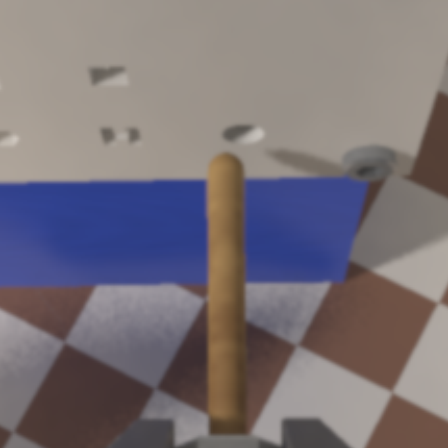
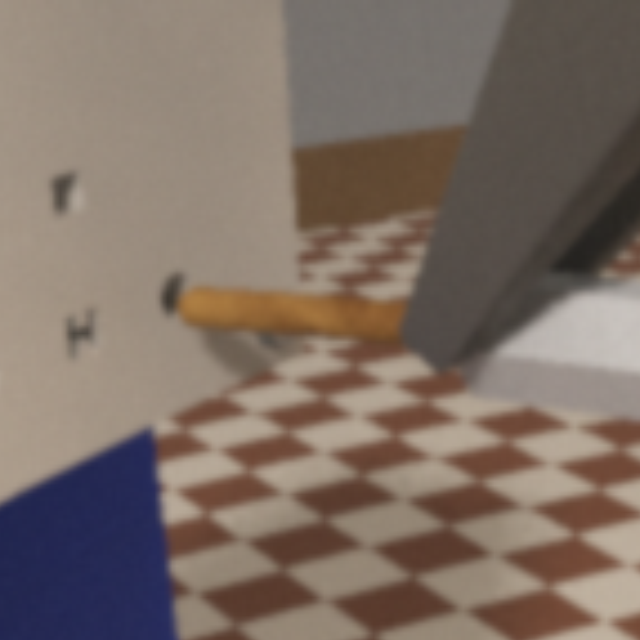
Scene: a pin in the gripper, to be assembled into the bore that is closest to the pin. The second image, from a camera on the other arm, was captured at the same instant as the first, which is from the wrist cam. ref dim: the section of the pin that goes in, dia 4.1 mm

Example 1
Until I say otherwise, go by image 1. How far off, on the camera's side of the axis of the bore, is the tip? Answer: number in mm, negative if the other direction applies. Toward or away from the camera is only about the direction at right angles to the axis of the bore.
-0.4
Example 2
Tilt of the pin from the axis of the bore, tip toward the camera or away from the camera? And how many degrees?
Away, 1°
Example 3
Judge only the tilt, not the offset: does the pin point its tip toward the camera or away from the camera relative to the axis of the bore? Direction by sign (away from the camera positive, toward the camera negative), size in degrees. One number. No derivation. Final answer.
1
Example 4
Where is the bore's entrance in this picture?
(242, 134)
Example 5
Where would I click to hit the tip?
(225, 154)
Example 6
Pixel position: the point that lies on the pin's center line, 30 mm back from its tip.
(227, 411)
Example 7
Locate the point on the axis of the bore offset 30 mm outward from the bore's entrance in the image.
(245, 391)
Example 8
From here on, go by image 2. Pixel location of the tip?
(182, 306)
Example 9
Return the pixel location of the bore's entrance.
(176, 296)
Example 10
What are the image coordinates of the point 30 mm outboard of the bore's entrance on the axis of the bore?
(435, 323)
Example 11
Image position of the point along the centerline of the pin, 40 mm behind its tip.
(544, 338)
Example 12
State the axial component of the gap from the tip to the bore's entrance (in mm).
2.2 mm
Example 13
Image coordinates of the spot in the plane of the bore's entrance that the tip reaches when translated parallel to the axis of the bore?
(164, 304)
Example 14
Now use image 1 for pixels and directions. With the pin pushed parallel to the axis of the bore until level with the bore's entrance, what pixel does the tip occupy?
(225, 136)
